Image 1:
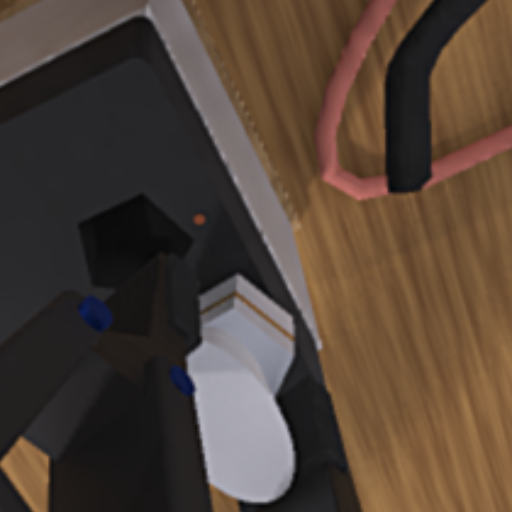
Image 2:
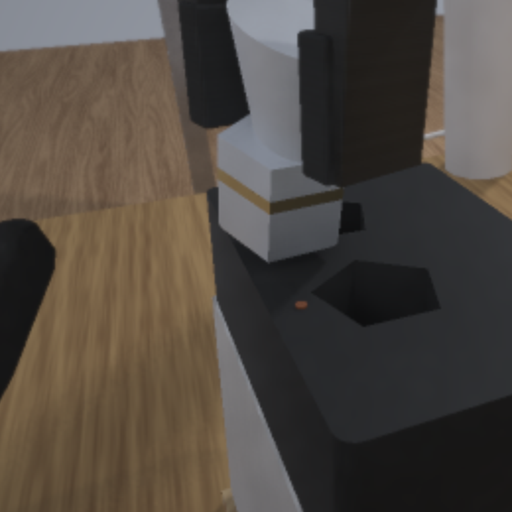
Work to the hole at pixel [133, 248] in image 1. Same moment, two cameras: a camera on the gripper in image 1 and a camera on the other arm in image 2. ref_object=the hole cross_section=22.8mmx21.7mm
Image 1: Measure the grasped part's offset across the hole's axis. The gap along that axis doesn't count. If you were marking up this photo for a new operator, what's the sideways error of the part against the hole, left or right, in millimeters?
Right, 19.3 mm

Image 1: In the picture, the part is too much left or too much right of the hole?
Too much right

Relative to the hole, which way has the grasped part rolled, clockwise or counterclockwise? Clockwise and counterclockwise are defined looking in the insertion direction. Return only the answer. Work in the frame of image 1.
counterclockwise

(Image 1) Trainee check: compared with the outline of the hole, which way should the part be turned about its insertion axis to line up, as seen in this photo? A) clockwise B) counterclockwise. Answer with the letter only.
A

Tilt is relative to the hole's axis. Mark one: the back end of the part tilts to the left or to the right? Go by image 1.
left

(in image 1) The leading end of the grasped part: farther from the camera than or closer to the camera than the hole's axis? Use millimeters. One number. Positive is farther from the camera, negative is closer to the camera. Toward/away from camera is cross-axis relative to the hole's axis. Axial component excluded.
16.6

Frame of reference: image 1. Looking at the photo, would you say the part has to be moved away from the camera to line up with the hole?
No

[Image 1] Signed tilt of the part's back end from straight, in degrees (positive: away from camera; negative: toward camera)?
-11°

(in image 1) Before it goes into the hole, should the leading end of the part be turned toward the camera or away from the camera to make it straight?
toward
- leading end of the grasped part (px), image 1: (234, 328)
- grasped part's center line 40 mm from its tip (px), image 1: (222, 420)
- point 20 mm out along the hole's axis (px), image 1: (130, 301)
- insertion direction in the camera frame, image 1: [0.00, -0.53, 0.85]
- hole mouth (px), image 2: (379, 289)
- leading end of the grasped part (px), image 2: (282, 226)
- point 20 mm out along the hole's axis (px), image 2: (382, 183)
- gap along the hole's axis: 3.9 mm
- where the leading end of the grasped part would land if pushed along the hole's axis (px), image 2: (283, 244)
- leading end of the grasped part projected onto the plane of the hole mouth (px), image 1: (233, 317)
